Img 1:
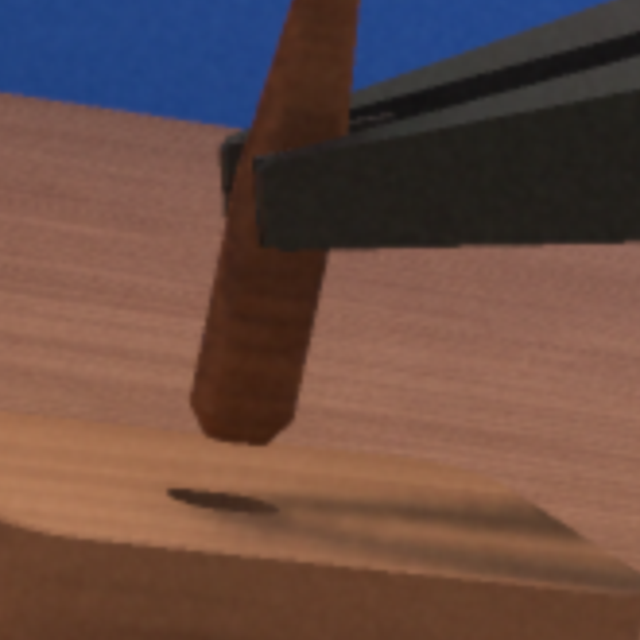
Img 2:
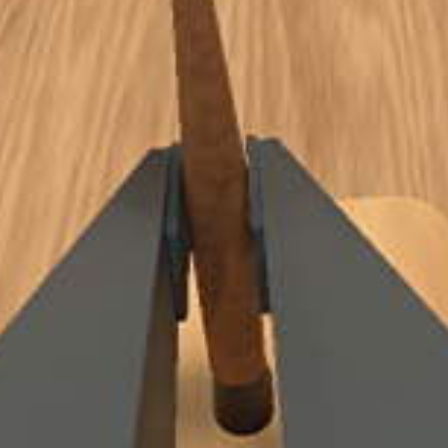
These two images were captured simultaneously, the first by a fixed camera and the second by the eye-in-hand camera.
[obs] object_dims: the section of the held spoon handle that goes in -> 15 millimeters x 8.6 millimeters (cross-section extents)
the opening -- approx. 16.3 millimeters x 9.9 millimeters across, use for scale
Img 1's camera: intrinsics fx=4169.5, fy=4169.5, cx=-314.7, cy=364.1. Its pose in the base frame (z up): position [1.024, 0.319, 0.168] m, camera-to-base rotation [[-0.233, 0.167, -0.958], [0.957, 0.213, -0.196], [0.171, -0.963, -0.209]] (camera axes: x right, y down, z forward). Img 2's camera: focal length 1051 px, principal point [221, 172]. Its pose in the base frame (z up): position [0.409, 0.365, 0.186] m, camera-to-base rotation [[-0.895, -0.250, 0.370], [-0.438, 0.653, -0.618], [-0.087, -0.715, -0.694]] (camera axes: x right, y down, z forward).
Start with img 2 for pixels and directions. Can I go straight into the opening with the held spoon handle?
Yes. It's lined up and straight, so push it straight in.
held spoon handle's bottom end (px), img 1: [235, 439]
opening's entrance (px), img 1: [222, 501]
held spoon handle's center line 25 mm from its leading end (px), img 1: [272, 262]
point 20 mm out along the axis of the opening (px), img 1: [251, 361]
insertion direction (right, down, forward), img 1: [-0.17, 0.96, 0.21]
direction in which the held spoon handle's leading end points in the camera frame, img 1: [-0.17, 0.96, 0.21]
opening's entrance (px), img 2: [242, 392]
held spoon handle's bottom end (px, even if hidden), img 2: [238, 359]
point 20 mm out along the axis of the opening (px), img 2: [232, 315]
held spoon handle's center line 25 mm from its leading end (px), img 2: [224, 254]
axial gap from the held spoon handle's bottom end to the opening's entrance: 8.9 mm
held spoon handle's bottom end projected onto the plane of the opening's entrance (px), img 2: [242, 392]
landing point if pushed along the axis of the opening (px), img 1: [222, 501]

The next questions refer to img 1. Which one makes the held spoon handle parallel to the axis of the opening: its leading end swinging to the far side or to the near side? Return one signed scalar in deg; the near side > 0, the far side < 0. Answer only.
0
